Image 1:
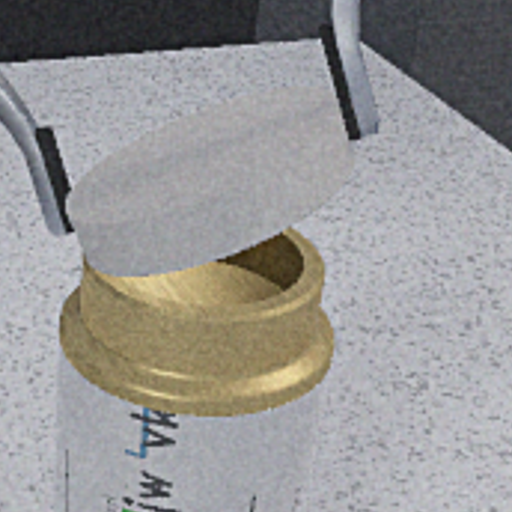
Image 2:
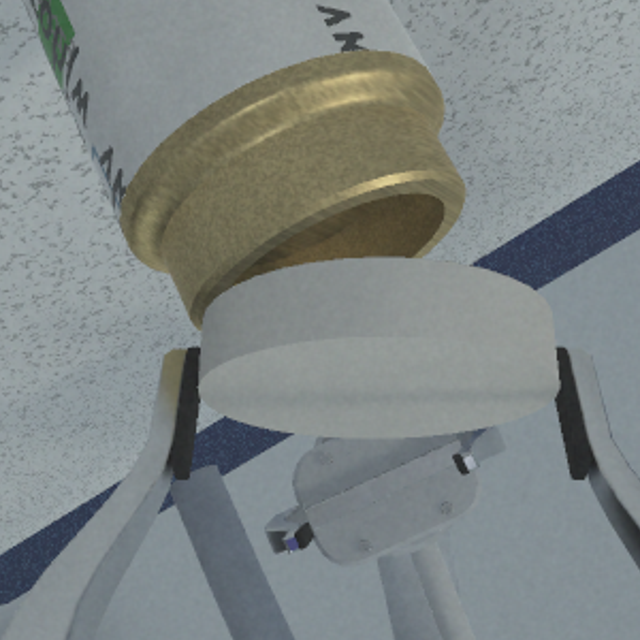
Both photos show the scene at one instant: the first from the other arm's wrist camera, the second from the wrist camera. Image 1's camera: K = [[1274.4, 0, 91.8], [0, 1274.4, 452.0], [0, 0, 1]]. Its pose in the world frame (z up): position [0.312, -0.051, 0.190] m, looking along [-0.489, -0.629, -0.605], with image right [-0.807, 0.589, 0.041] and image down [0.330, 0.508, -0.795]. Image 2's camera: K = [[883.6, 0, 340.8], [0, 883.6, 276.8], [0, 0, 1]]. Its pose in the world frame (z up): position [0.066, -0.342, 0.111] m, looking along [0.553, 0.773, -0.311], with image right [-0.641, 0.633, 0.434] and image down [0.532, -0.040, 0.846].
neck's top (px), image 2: (334, 265)
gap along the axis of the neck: 12.5 mm
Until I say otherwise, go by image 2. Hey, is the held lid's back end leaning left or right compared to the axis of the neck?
left
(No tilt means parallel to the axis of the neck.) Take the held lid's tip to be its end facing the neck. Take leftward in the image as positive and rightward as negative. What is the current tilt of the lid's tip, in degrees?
-24.7°
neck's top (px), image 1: (204, 254)
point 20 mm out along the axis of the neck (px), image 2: (387, 369)
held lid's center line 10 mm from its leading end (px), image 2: (377, 386)
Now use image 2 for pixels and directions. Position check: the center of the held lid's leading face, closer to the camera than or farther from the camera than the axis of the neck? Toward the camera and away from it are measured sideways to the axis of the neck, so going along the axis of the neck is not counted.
farther
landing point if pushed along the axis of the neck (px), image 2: (343, 265)
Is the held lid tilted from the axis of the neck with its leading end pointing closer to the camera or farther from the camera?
farther
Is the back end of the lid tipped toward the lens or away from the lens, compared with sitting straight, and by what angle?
Toward the lens, 8.2°
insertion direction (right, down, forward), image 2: [-0.43, -0.85, 0.31]
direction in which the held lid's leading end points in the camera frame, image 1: [0.38, 0.80, 0.46]
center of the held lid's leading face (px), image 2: (376, 328)
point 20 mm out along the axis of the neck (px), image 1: (213, 165)
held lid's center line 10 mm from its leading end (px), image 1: (201, 159)
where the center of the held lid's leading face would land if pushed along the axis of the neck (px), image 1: (211, 259)
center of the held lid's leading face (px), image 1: (217, 204)
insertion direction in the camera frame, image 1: [-0.04, 0.80, 0.60]
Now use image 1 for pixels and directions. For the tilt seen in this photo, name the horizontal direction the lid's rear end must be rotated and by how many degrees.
Right, 25.5°
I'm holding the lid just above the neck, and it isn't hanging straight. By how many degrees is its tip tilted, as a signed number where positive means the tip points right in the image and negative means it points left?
25.5°
